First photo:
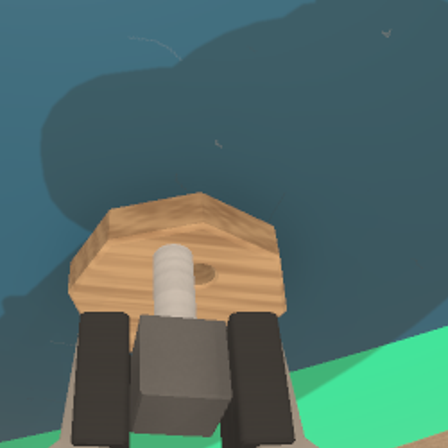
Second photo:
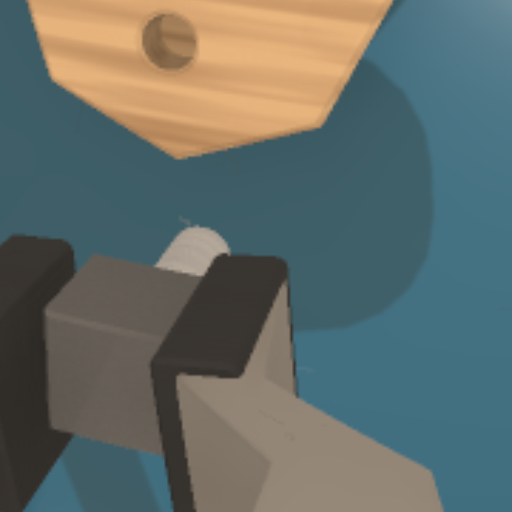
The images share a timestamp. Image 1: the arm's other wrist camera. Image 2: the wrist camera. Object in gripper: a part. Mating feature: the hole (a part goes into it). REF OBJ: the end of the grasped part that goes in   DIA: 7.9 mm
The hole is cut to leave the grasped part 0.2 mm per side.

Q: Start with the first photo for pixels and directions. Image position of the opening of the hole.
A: [198, 276]

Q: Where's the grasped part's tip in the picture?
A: [172, 257]

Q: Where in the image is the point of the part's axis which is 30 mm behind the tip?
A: [177, 388]

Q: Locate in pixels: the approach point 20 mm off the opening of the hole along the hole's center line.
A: [203, 343]

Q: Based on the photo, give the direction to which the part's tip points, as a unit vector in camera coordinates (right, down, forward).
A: [0.00, -0.77, 0.64]

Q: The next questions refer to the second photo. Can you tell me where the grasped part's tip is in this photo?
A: [201, 253]

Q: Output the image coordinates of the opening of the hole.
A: [167, 43]

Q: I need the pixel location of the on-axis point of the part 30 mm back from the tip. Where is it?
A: [129, 363]

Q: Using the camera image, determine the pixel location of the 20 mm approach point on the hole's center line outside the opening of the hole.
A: [119, 76]

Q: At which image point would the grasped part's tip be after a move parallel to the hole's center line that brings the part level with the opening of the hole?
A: [230, 210]

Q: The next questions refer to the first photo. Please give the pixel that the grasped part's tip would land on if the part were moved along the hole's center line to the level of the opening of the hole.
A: [170, 202]

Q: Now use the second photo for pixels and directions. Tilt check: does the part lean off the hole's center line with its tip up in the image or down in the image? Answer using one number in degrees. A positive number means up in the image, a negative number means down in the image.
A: 0

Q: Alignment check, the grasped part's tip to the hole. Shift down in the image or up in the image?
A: Up

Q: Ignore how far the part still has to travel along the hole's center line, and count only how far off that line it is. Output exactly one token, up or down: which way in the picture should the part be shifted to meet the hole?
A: up
